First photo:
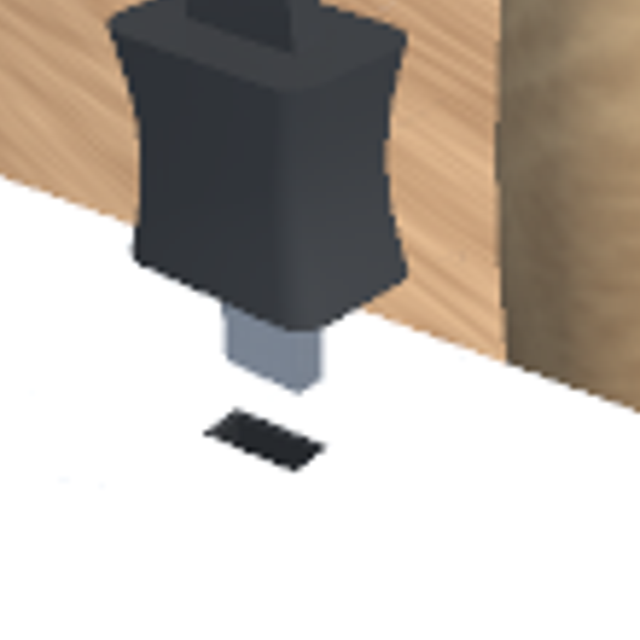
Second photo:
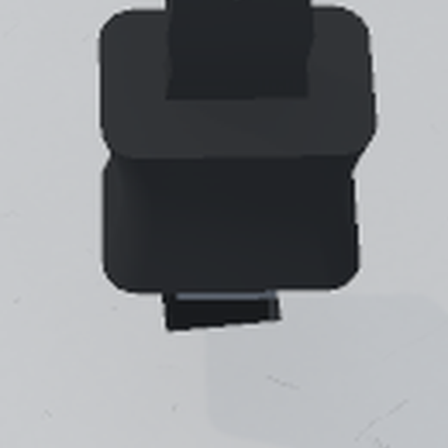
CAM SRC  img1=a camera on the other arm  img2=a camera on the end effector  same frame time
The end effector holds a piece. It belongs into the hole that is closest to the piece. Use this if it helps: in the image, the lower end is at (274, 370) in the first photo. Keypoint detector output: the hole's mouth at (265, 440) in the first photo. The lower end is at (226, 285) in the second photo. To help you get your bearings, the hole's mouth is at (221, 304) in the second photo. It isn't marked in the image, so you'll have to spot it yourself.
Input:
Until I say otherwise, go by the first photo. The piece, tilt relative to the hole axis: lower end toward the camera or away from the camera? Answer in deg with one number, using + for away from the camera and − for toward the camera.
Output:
-2.0

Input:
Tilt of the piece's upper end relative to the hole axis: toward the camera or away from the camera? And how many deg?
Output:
away, 2.0°
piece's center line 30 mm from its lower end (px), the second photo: (238, 35)
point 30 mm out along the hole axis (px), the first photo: (235, 46)

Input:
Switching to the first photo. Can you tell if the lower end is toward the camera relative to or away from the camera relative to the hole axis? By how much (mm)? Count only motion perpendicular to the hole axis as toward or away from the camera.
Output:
away, 1.3 mm

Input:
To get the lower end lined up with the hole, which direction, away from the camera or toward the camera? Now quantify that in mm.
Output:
toward, 1.3 mm
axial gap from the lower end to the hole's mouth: 5.0 mm
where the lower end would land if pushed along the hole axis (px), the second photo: (225, 322)
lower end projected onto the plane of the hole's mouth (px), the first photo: (278, 428)

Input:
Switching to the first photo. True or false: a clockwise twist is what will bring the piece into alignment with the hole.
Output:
False
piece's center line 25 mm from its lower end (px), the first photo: (255, 30)
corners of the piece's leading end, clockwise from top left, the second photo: (175, 271), (274, 269), (276, 299), (177, 301)
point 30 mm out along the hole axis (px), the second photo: (225, 51)

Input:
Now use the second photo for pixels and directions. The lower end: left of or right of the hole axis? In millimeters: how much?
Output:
right, 0.3 mm

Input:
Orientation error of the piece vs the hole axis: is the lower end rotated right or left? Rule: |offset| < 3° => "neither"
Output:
neither
